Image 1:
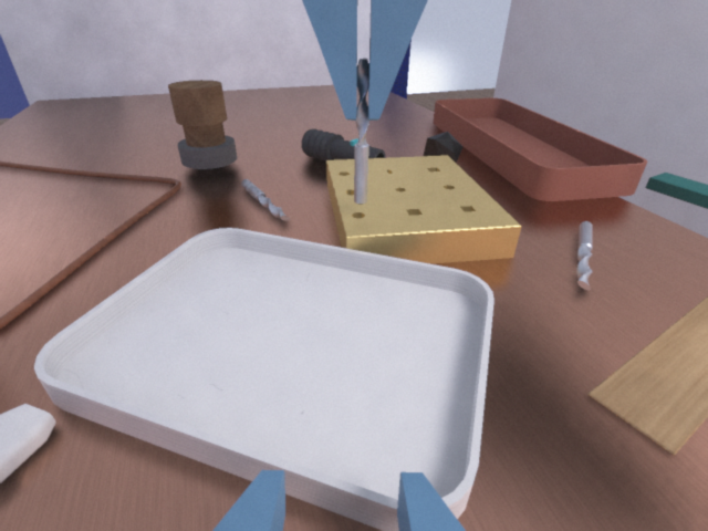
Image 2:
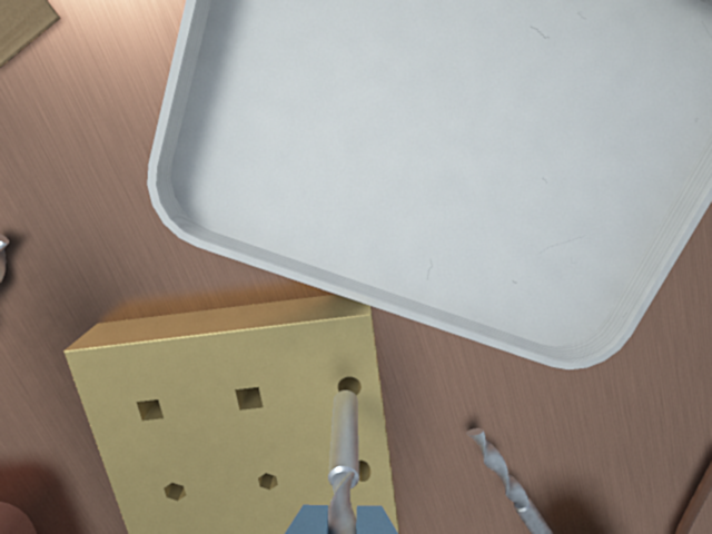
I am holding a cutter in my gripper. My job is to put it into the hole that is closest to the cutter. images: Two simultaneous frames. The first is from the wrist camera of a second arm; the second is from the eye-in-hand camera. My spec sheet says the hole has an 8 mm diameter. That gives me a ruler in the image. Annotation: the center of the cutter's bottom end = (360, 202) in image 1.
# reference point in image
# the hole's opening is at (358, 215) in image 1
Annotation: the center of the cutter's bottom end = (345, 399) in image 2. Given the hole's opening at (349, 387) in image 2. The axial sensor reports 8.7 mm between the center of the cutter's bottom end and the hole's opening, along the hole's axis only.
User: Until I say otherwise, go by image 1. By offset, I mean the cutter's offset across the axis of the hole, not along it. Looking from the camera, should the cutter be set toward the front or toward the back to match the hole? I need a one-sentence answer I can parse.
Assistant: It should be set toward the back.
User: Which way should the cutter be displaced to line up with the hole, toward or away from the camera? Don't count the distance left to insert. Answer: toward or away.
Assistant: away
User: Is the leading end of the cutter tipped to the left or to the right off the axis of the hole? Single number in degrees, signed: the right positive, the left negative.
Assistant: 0
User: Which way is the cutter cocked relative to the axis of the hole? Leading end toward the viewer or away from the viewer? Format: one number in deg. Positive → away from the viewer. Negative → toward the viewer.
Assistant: -2
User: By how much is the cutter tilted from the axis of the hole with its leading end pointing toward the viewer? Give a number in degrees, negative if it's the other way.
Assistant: 2
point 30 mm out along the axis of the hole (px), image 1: (359, 166)
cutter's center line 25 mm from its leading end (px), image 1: (361, 159)
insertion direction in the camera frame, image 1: [-0.01, 0.84, 0.55]
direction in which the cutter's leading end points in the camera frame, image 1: [-0.01, 0.86, 0.52]
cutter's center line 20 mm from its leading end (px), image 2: (344, 443)
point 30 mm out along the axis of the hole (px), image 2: (348, 447)
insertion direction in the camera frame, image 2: [-0.01, -0.30, 0.95]
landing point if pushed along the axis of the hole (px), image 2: (346, 384)
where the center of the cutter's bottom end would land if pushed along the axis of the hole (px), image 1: (360, 216)
